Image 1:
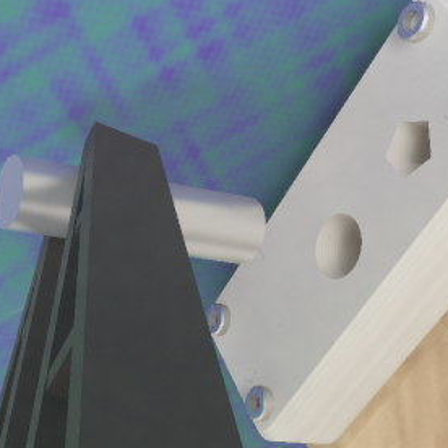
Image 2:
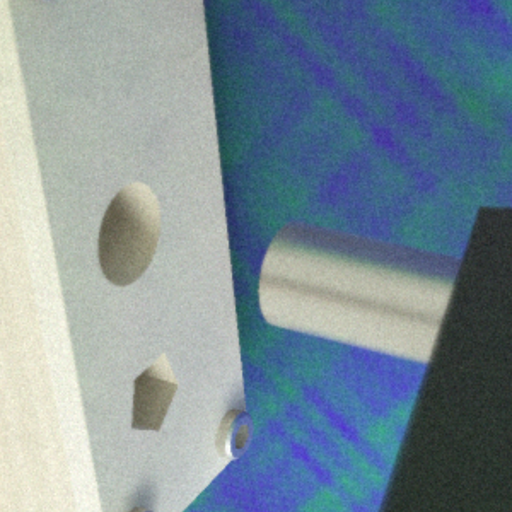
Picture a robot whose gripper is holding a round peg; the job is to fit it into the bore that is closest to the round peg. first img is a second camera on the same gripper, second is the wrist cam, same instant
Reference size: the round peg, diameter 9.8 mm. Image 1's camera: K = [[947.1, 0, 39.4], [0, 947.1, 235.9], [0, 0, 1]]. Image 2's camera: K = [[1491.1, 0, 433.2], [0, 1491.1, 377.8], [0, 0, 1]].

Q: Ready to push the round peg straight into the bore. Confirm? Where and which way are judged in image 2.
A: Yes. It's lined up and straight, so guide it straight in.
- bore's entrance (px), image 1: x=337, y=246
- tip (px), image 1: x=244, y=230
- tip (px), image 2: x=286, y=273
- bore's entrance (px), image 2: x=130, y=234
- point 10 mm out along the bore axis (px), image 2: x=219, y=256
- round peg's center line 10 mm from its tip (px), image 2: x=384, y=297
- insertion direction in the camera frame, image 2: [-0.90, -0.24, 0.36]
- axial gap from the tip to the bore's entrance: 17.3 mm
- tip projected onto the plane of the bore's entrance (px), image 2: x=130, y=235
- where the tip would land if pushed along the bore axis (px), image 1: x=338, y=246
